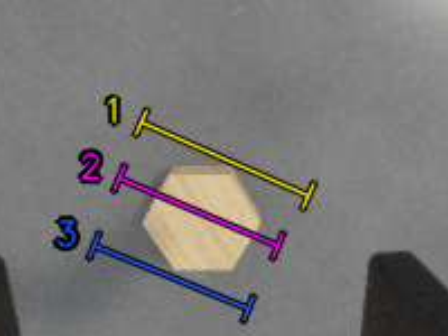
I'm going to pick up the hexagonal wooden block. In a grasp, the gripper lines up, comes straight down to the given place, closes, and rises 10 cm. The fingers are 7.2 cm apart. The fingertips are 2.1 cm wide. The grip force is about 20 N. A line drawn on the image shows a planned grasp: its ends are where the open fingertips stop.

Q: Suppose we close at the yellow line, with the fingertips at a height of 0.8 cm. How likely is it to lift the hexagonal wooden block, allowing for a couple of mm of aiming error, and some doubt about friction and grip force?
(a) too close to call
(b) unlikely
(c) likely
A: b
